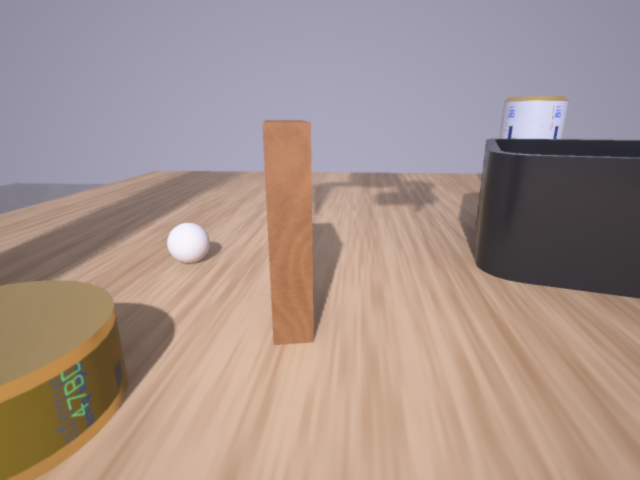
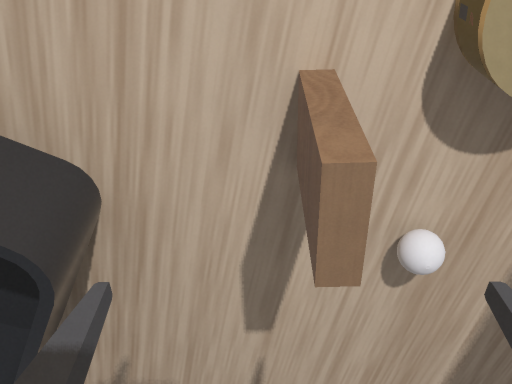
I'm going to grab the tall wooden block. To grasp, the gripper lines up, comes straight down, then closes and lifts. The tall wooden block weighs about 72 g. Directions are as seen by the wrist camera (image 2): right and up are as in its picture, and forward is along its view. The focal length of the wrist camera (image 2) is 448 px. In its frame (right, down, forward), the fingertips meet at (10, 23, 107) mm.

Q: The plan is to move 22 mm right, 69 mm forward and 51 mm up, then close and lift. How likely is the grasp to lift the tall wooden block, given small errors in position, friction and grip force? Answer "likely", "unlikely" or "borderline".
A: borderline

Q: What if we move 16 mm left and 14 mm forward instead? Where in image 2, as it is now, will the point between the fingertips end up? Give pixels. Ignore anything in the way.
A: (233, 275)

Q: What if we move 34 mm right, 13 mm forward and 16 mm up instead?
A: (419, 216)

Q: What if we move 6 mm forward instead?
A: (296, 283)

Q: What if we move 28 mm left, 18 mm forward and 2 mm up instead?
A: (192, 266)

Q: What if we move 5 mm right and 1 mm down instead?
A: (319, 292)

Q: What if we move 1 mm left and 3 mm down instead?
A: (292, 302)

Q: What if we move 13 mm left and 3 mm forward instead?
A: (246, 285)
